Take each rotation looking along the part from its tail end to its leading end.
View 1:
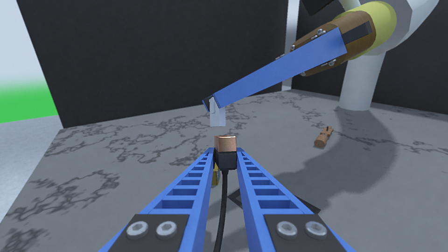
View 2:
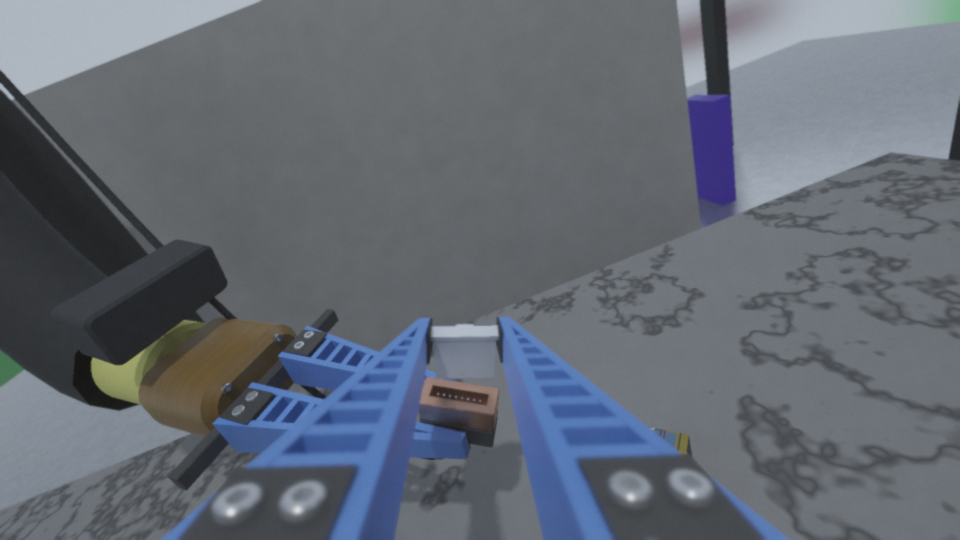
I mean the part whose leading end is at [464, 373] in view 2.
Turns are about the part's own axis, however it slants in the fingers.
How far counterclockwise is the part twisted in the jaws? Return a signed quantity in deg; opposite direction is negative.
0
